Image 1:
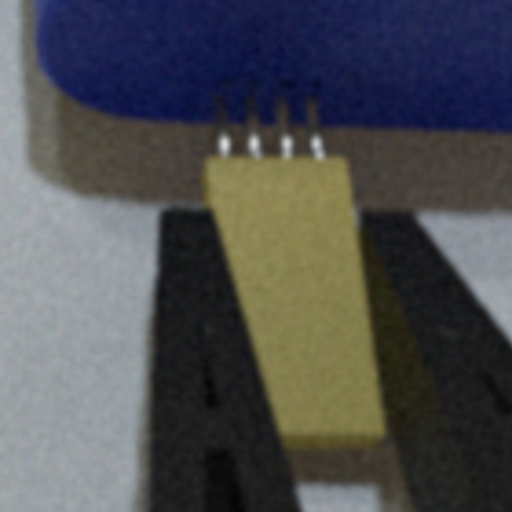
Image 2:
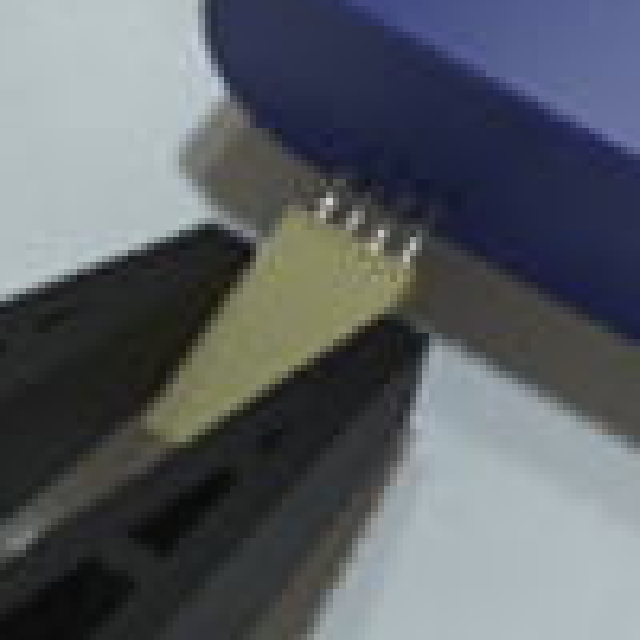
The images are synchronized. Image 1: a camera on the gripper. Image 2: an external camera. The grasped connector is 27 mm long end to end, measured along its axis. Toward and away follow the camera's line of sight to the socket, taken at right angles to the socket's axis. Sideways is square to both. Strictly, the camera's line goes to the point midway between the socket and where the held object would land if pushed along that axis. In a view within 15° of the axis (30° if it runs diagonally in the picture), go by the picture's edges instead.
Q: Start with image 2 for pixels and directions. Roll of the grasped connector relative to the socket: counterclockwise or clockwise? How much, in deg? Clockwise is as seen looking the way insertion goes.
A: Counterclockwise, 2°

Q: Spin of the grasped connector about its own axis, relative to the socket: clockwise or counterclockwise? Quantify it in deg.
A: Counterclockwise, 2°

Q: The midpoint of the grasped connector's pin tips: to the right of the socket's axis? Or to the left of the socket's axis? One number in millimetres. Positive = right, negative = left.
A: -1

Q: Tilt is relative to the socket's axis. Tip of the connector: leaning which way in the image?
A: Left

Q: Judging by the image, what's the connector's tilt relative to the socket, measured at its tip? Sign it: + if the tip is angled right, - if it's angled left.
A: -4°

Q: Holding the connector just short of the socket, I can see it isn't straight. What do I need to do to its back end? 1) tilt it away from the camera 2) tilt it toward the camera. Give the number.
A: 2

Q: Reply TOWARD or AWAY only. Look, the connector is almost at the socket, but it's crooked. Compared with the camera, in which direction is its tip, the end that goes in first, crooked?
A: TOWARD
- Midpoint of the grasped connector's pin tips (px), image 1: (264, 97)
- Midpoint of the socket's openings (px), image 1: (271, 84)
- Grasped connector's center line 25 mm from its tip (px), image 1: (302, 419)
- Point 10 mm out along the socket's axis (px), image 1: (287, 195)
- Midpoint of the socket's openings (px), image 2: (414, 178)
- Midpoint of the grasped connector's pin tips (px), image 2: (397, 185)
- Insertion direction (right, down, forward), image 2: [0.54, -0.67, 0.51]
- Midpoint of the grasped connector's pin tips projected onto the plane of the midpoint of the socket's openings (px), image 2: (406, 174)
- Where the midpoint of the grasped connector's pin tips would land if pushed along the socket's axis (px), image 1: (262, 84)

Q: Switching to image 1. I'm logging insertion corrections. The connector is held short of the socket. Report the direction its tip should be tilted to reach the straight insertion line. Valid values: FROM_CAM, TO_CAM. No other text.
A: FROM_CAM

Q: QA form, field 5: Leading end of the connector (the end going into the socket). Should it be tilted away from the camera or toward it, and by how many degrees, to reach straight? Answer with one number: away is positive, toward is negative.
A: 9°
